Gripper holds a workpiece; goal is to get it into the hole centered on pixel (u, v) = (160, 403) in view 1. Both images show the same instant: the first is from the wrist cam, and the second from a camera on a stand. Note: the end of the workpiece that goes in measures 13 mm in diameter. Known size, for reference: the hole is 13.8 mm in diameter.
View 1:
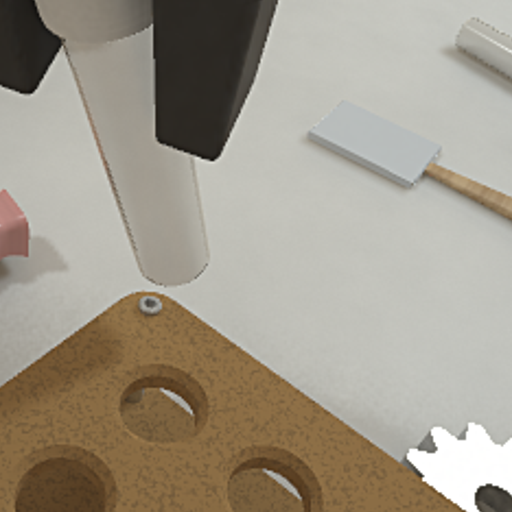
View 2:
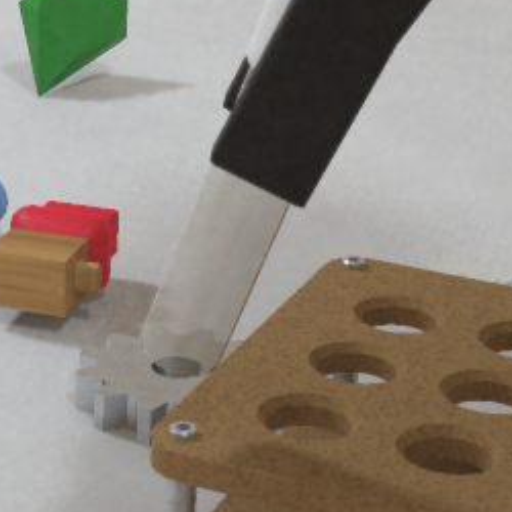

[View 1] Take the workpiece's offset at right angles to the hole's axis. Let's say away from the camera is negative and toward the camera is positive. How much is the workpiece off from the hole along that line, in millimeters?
-21.8 mm

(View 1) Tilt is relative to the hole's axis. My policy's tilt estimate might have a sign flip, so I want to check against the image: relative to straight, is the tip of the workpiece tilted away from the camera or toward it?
The tip is tilted away from the camera.

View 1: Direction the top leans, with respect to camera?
Toward the camera.

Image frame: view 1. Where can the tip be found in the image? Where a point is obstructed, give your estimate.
(173, 257)

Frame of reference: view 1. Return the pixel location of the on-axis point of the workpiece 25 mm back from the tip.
(149, 162)

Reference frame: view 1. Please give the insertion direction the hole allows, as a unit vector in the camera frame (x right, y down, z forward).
[-0.16, 0.66, 0.73]

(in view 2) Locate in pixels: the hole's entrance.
(309, 416)

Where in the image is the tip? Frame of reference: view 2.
(178, 351)

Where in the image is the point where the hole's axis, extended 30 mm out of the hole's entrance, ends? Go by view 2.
(321, 241)

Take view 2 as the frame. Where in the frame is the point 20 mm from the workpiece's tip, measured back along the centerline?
(221, 251)

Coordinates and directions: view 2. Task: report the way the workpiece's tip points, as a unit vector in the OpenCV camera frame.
[-0.31, 0.78, 0.53]

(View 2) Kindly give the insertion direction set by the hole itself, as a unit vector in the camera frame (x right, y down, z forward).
[-0.04, 0.94, 0.35]

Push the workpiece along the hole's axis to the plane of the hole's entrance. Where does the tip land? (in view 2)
(175, 427)

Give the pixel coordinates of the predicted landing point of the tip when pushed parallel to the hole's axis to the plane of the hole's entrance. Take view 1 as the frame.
(162, 307)
